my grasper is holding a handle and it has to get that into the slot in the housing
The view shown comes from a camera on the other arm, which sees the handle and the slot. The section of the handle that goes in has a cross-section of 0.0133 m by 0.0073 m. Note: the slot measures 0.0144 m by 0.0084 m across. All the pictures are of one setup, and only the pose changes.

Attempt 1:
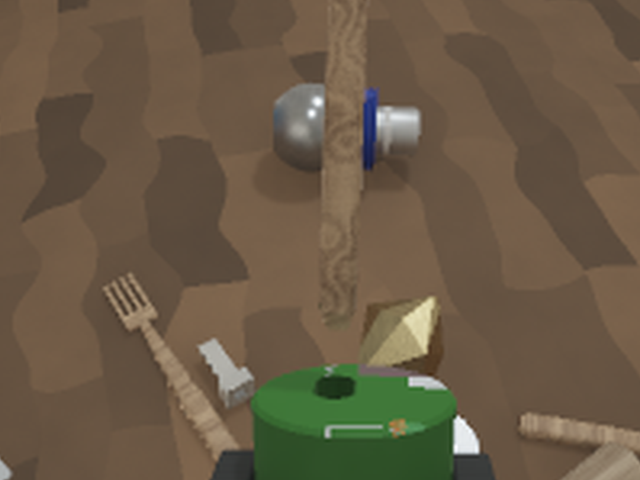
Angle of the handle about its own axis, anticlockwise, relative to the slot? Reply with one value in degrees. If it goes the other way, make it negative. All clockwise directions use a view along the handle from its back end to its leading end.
0

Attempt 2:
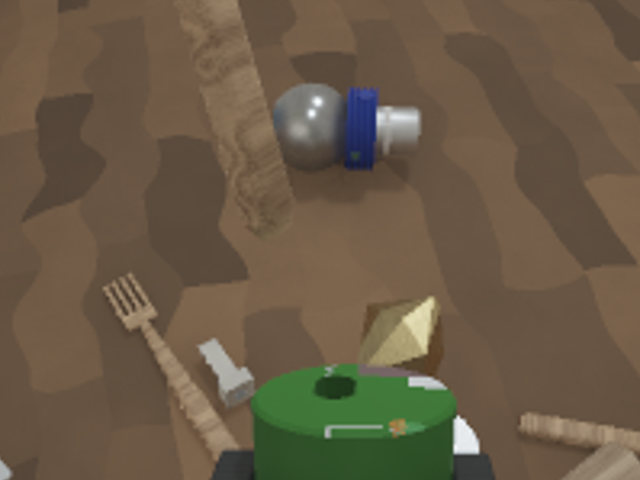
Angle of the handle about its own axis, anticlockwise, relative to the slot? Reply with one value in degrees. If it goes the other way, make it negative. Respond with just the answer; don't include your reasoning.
-27

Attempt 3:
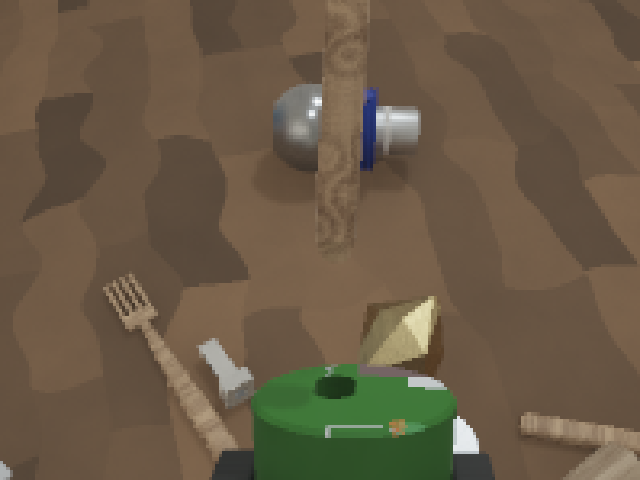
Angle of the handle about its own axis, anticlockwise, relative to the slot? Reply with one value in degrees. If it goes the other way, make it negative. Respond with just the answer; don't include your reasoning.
-1

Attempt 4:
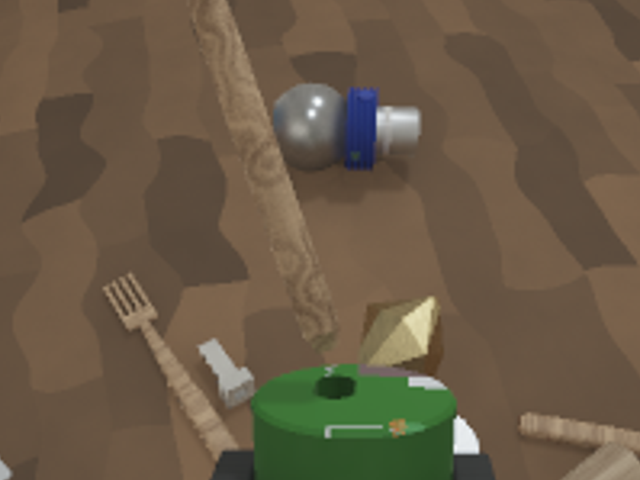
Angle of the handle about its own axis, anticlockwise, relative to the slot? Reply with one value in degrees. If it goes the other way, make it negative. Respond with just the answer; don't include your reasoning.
9

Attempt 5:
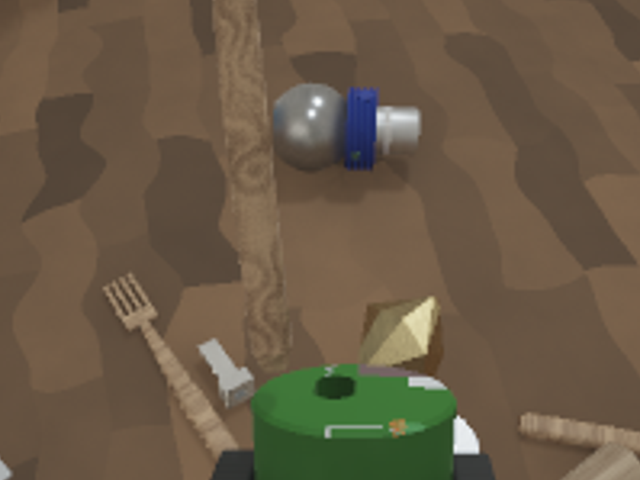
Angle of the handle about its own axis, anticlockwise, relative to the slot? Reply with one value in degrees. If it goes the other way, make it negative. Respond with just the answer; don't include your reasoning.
5

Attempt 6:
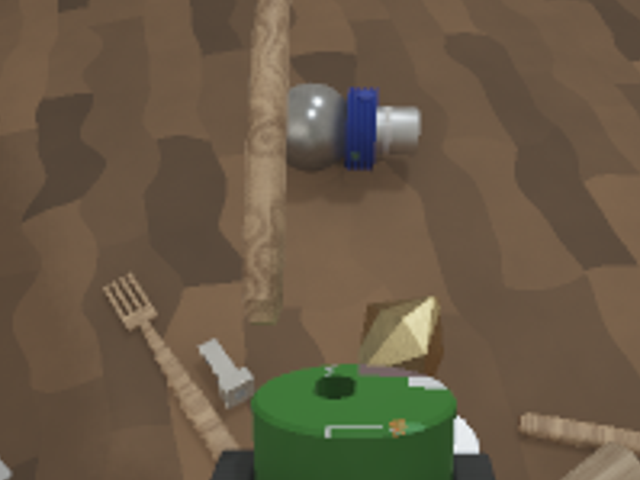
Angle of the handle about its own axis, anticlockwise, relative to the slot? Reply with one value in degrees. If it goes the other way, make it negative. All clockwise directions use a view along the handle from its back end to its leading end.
-2

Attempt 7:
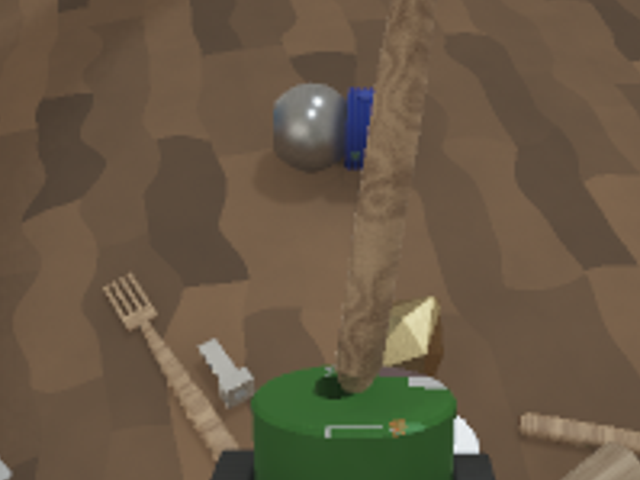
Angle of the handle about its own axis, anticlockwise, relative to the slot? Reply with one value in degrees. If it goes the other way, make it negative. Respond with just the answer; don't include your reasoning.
-19

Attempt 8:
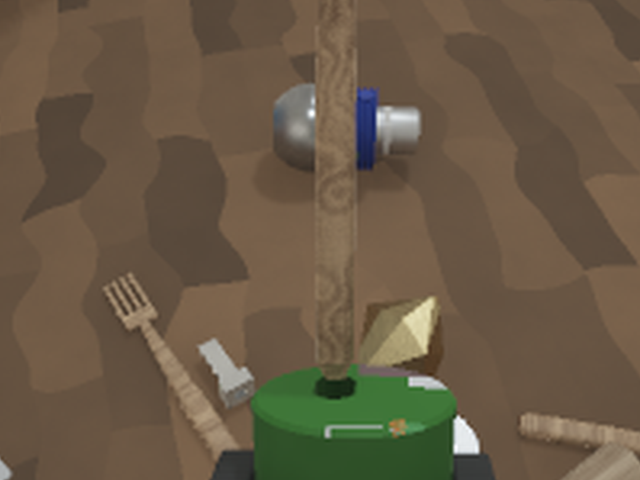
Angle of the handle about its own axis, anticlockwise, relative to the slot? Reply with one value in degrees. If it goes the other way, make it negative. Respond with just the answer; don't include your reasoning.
0
